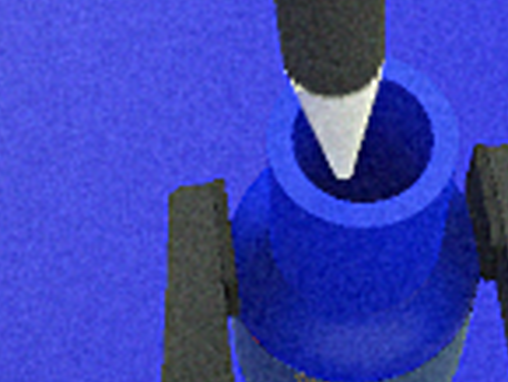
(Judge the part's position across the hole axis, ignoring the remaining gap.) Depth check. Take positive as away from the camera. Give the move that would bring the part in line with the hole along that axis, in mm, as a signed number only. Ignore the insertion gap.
+6.3

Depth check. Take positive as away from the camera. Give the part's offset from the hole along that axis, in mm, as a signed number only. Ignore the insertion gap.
-6.3

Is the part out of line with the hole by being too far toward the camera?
Yes

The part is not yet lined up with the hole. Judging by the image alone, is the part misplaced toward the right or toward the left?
Toward the left

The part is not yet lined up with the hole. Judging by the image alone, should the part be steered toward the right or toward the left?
Toward the right

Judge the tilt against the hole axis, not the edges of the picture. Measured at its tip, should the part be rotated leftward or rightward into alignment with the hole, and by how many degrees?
Leftward, 3.2°
